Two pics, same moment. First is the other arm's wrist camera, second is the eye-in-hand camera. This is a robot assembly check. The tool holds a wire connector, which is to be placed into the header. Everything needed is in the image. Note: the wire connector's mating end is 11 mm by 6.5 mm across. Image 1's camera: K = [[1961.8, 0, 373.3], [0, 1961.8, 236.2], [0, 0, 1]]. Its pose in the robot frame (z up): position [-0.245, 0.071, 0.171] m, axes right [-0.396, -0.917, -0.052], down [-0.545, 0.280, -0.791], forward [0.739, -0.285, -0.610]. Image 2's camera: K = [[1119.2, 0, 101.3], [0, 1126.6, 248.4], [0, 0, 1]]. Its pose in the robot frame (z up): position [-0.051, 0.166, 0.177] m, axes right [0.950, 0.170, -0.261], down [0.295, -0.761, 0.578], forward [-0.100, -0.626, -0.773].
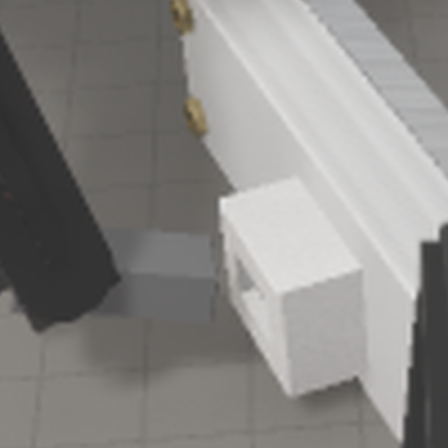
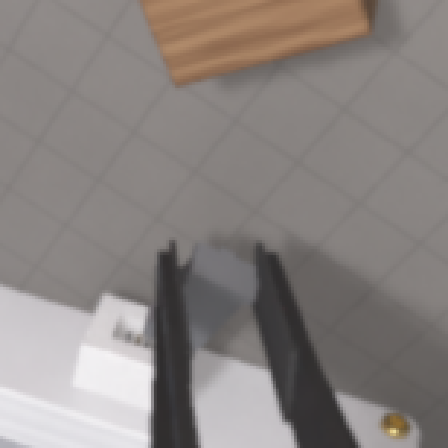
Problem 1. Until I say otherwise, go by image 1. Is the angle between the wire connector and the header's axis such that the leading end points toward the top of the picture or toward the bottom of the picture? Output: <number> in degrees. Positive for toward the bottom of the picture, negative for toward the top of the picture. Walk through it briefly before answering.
Leading end at [211, 279]
10 mm back along its center line: [133, 273]
If it were straight, that would be at [137, 301]
The difference has a component of 28.5 px toward the top of the picture
At about 7.92 px/mm, that's 28.5 / 7.92 = 3.6 mm
Its tail end leans asin(3.6 / 10) = 21° that way, so its leading end points toward the bottom of the picture
Answer: 21

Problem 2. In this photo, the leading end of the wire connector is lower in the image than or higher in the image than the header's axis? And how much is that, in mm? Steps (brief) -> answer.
Leading end at [211, 279], header at [252, 297]
Gap along the axis ≈ 3.7 mm
Pushed straight in, it lands at [239, 270]
Its miss has a component of 30.1 px toward the top of the picture
Scale that way ≈ 7.85 px/mm
Offset = 30.1 / 7.85 = 3.8 mm
Answer: Higher, 3.8 mm

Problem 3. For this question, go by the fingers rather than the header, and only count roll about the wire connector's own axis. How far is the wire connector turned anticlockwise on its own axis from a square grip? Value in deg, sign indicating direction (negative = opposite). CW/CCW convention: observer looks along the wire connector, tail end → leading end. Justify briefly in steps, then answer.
Across its leading end, its midline runs from [208, 300] to [215, 256]
Square in the fingers, that would run from [208, 303] to [214, 254]
So it's rolled about 14° clockwise
Answer: -14

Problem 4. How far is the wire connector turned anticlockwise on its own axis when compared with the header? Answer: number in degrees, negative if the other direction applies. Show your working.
Across its leading end, its midline runs from [208, 300] to [215, 256]
Matched to the header, that would run from [208, 299] to [215, 258]
So it's rolled about 6° anticlockwise
Answer: 6

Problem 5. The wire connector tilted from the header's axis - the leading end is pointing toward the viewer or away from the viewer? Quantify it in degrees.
Toward, 3°

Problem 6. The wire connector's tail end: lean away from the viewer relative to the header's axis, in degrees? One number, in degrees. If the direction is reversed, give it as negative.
3

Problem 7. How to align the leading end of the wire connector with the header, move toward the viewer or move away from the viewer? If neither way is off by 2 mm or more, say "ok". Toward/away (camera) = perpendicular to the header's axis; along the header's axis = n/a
Toward
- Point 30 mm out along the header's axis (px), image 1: [23, 368]
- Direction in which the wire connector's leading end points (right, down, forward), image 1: [0.97, 0.08, 0.22]
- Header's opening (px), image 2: [144, 334]
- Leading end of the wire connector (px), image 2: [170, 331]
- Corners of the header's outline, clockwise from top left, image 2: [120, 314], [176, 331], [168, 355], [111, 337]
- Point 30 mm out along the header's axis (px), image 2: [176, 215]
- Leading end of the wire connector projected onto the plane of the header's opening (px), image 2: [166, 345]
